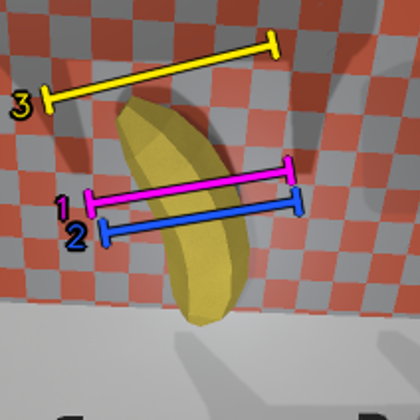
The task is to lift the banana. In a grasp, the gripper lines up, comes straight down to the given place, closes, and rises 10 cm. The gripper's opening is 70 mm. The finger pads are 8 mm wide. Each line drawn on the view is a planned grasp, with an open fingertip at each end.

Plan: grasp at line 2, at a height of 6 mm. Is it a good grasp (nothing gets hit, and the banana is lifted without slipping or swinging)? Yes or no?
Yes
